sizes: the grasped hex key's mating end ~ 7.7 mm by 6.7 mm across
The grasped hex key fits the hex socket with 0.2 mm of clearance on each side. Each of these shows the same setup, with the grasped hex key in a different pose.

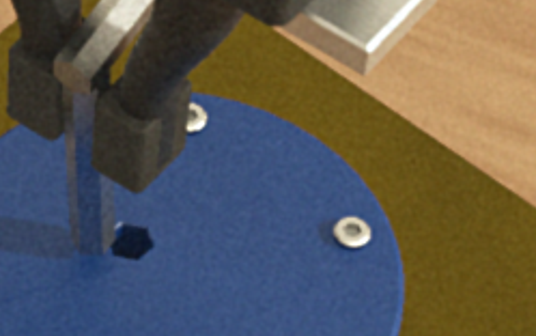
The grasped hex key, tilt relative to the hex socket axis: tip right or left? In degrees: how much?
Right, 3°

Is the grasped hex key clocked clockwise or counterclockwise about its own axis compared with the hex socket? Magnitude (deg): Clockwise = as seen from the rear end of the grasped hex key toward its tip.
Counterclockwise, 9°

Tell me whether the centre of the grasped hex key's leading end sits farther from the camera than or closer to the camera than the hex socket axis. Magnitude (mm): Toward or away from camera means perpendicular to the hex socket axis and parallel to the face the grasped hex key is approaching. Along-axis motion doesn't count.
Closer, 2.7 mm

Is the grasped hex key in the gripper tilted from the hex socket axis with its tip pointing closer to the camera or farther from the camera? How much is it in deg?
Farther, 6°
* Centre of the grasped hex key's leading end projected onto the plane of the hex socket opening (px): (92, 250)
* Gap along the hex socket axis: 2.9 mm

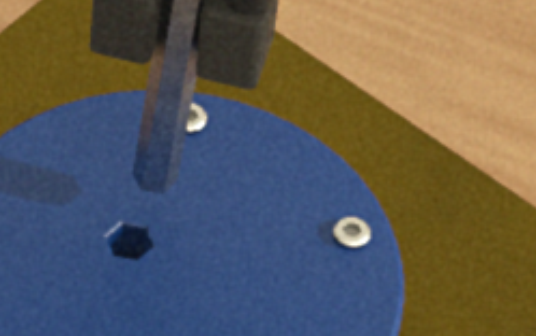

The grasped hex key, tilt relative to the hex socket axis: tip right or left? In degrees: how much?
Left, 3°

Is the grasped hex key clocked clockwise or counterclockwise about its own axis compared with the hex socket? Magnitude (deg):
Counterclockwise, 5°

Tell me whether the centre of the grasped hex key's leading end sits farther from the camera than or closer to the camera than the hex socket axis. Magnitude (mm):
Farther, 6.7 mm

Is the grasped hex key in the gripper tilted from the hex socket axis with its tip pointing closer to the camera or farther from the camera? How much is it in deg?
Closer, 4°
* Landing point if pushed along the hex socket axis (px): (151, 211)
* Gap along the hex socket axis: 8.5 mm

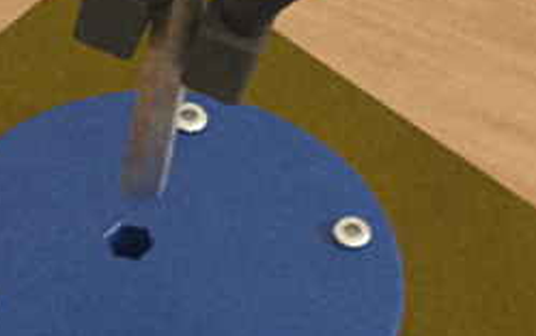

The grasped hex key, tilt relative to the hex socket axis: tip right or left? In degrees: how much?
Left, 4°

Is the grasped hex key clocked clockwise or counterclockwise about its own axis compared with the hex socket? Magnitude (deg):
Counterclockwise, 20°

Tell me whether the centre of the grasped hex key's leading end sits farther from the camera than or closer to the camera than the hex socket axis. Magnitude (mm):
Closer, 3.2 mm

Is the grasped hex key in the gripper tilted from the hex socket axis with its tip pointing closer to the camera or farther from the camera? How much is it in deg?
Closer, 5°
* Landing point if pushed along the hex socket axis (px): (135, 256)
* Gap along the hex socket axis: 18.3 mm

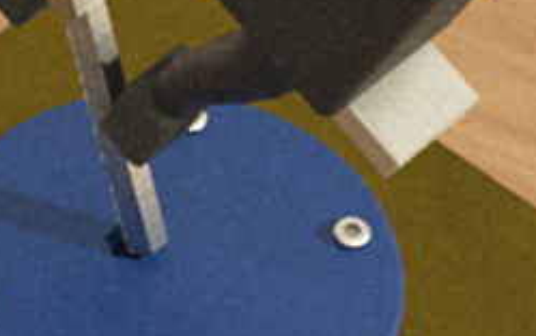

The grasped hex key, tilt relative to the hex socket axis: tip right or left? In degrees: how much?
Right, 17°

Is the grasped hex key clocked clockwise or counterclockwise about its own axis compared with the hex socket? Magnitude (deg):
Clockwise, 2°

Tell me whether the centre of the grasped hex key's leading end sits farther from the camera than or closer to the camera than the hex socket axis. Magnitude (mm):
Closer, 1.2 mm

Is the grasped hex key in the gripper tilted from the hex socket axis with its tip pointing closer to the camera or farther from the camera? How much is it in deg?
Closer, 14°
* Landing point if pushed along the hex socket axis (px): (146, 247)
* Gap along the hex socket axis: 1.2 mm

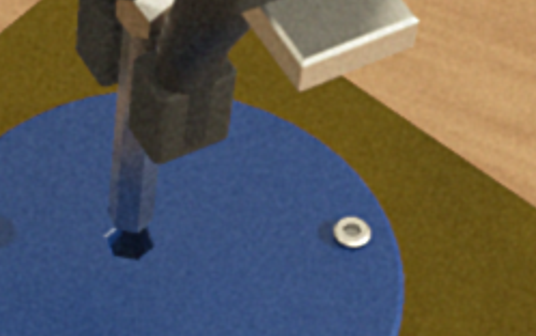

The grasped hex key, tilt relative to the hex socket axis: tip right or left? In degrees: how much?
0°

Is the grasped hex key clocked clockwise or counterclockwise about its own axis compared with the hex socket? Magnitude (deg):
0°

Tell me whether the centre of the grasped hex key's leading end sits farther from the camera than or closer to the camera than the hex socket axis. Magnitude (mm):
Closer, 4.2 mm

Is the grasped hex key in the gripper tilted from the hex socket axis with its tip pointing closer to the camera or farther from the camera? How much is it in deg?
0°
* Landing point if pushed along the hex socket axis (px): (126, 260)
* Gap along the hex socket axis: 11.8 mm

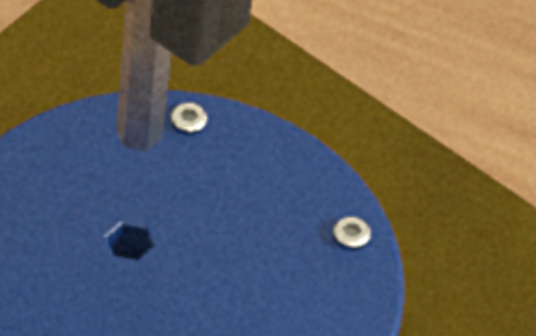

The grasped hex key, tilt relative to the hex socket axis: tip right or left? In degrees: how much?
0°

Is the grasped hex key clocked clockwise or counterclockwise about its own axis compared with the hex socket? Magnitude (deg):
0°

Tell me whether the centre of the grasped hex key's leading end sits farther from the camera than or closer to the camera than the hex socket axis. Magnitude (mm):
0.0 mm

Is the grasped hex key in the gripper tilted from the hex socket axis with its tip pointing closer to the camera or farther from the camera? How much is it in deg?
0°
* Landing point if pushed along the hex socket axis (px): (129, 240)
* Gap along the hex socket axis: 27.6 mm

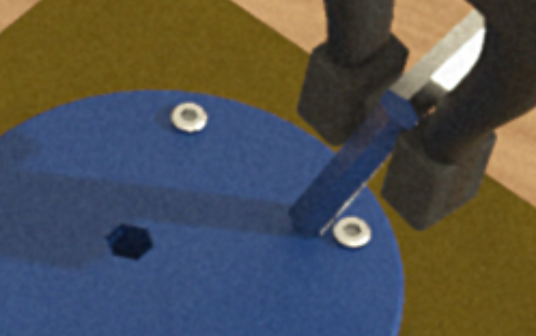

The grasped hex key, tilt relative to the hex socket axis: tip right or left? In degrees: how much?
Left, 14°

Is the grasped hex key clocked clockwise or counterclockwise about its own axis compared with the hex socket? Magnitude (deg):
Counterclockwise, 1°

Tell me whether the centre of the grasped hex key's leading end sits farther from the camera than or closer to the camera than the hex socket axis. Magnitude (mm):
Farther, 8.2 mm

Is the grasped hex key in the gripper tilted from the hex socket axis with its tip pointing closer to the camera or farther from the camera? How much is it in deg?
Farther, 14°
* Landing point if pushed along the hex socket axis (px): (307, 223)
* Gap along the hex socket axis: 1.2 mm

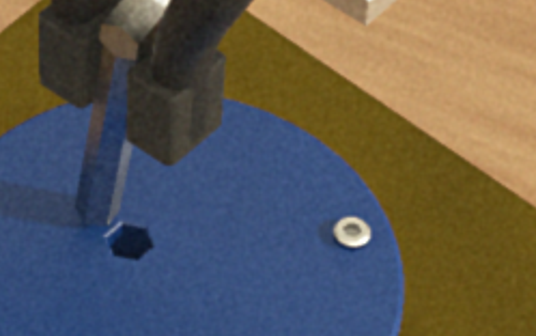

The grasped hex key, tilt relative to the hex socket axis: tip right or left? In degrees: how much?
Left, 4°

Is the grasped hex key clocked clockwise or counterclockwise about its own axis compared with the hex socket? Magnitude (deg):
Counterclockwise, 9°

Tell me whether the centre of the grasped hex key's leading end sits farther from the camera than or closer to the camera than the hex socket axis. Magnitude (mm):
Farther, 4.5 mm

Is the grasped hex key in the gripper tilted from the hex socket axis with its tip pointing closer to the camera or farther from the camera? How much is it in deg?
Farther, 5°
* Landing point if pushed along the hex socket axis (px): (96, 217)
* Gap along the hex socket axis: 1.9 mm
